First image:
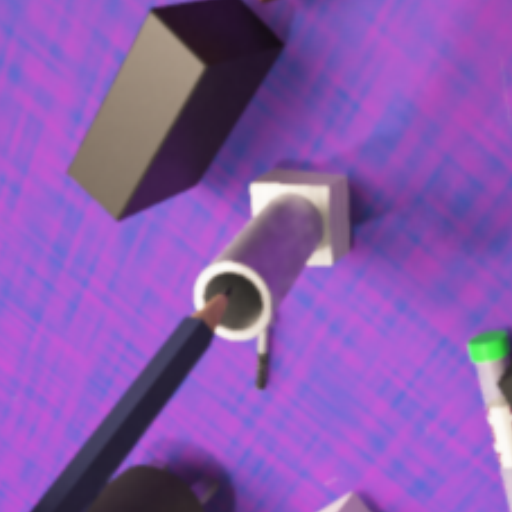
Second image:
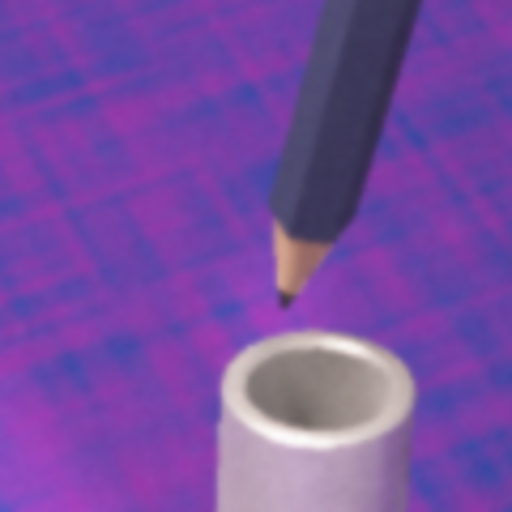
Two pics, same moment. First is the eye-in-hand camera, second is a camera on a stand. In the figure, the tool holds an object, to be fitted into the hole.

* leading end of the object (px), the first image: (230,288)
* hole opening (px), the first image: (233,302)
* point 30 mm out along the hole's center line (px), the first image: (196,350)
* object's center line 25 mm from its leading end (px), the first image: (179,355)
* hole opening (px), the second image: (319,384)
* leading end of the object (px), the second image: (283,306)
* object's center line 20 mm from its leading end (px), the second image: (318,187)
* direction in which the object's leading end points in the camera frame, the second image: [-0.26, 0.63, 0.73]
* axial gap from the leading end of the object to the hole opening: 6.3 mm
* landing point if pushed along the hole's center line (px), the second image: (280,357)
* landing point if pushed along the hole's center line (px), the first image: (237,279)
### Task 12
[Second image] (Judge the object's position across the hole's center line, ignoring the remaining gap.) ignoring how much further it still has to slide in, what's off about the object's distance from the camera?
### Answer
it's too far
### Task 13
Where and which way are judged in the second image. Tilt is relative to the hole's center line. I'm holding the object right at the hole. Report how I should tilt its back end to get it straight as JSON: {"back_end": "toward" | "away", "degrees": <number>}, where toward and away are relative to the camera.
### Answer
{"back_end": "away", "degrees": 21}
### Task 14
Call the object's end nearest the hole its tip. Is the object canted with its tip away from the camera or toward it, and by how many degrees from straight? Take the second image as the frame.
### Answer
Tip away from the camera, 21°
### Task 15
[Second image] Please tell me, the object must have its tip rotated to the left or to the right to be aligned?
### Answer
To the right.
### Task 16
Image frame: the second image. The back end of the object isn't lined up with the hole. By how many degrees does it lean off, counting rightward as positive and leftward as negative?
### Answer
+8°
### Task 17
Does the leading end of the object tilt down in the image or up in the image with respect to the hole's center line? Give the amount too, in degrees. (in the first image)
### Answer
17° up
